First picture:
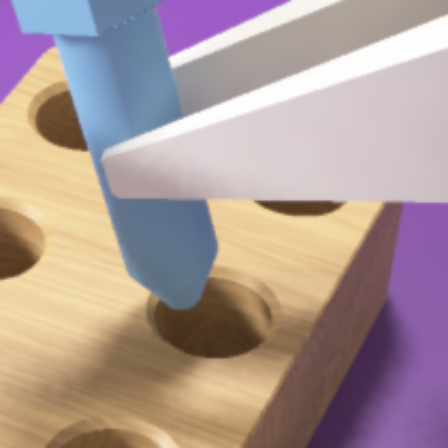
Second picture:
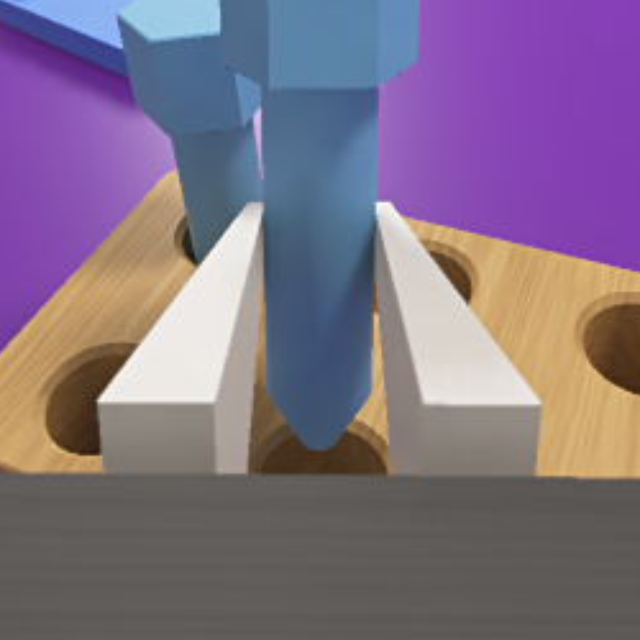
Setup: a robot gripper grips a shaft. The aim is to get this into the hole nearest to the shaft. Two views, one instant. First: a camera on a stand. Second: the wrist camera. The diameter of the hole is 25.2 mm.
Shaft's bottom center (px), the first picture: (184, 299)
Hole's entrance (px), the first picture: (213, 310)
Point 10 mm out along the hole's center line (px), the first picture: (216, 275)
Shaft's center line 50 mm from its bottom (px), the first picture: (127, 101)
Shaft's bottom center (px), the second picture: (318, 437)
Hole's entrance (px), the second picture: (321, 479)
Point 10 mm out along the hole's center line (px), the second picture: (317, 446)
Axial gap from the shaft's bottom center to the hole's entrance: 3.5 mm
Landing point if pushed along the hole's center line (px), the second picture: (320, 449)
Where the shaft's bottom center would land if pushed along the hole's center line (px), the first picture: (183, 311)

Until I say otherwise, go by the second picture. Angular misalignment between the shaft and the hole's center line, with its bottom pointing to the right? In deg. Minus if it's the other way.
-6

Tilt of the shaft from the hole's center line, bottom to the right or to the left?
Left

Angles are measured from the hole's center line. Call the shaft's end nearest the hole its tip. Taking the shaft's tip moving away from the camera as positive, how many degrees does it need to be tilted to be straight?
15°

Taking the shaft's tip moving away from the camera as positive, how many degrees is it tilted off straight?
-15°

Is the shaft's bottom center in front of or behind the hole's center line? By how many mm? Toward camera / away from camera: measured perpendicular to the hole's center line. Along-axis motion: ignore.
Behind, 6.4 mm

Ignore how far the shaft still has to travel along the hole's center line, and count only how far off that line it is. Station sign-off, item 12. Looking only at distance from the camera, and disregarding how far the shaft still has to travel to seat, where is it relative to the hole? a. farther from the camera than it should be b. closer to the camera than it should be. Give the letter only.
a

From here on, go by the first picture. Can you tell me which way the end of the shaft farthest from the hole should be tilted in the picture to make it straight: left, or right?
Right

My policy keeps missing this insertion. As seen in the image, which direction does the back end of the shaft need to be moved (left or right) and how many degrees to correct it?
Right, 16 degrees
